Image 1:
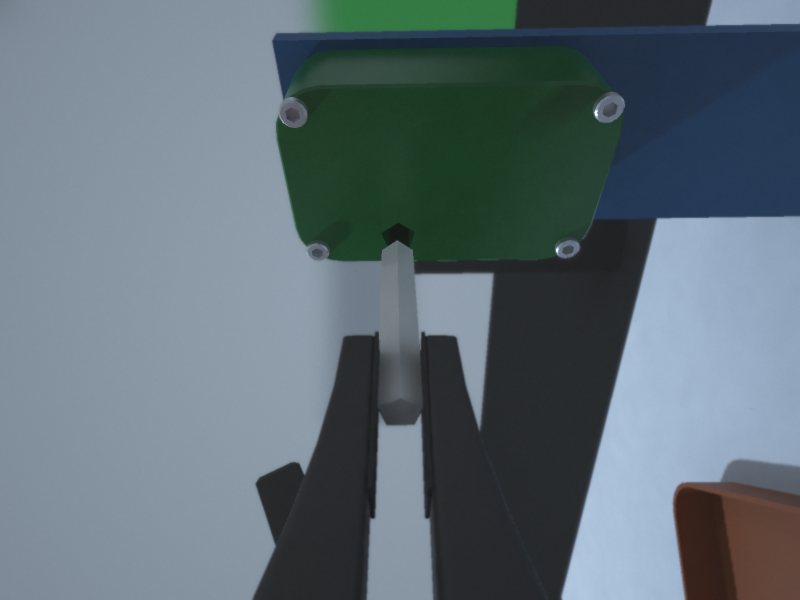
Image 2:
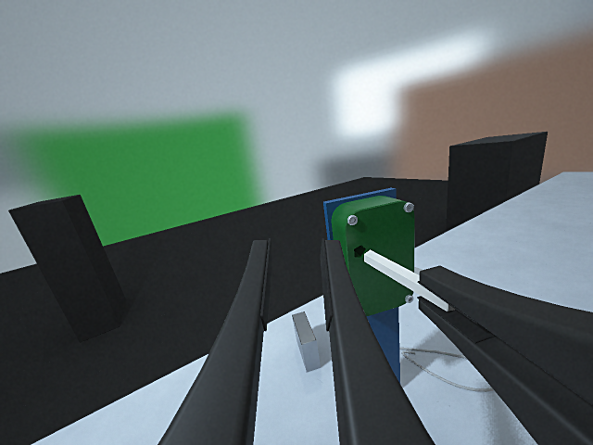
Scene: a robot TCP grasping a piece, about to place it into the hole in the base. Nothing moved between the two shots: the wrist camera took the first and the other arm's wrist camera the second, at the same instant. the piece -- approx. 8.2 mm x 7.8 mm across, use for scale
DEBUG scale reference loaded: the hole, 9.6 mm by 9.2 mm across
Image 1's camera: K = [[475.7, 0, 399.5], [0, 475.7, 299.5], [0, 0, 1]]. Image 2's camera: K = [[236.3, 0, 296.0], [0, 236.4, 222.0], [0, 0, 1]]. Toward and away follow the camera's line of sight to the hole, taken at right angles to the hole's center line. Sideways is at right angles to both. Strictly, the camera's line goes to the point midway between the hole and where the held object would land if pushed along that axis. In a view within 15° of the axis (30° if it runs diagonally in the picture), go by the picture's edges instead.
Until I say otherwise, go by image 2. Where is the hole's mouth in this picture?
[360, 251]
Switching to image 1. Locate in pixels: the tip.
[397, 253]
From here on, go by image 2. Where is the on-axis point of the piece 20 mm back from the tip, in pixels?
[392, 269]
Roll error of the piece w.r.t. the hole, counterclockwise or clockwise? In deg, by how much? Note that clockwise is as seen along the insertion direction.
1 deg clockwise
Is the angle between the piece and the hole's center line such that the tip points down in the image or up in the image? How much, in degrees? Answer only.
6 deg down
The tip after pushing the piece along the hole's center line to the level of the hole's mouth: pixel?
[361, 251]
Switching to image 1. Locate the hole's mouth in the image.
[398, 237]
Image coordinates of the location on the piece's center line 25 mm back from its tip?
[398, 310]
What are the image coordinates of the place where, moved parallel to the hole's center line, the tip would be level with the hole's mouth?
[397, 234]
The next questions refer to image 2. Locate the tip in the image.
[368, 256]
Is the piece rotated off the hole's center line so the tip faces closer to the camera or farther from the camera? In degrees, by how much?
7 deg closer
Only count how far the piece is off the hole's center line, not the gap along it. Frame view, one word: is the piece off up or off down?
up
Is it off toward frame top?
Yes
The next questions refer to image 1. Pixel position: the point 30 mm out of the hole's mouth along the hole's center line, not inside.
[398, 315]
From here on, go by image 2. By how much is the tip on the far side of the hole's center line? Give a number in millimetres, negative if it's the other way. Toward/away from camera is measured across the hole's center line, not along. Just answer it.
1
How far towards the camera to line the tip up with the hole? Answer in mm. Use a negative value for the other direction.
1
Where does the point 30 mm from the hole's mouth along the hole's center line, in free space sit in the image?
[386, 272]
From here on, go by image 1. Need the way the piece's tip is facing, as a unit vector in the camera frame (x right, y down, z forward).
[-0.01, -0.58, 0.81]
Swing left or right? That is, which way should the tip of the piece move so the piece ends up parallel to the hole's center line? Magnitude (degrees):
1 deg right
